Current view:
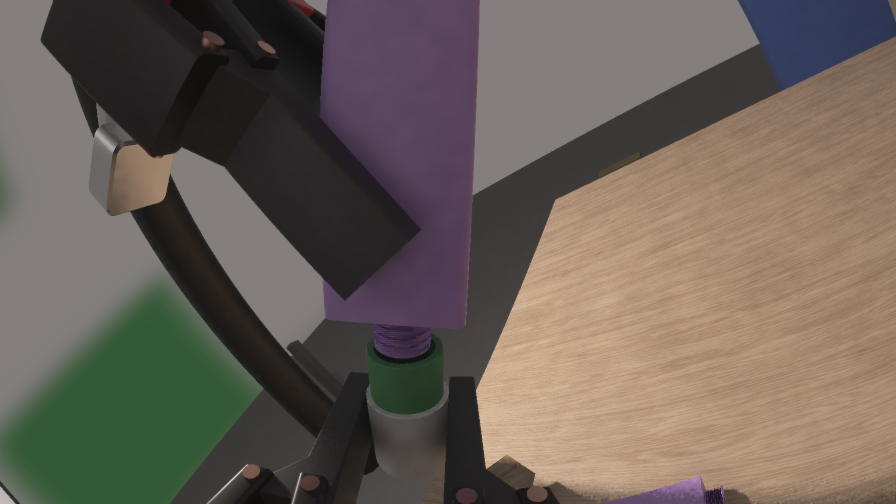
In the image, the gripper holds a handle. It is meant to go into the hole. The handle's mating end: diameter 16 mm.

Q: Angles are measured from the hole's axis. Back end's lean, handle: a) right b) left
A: a
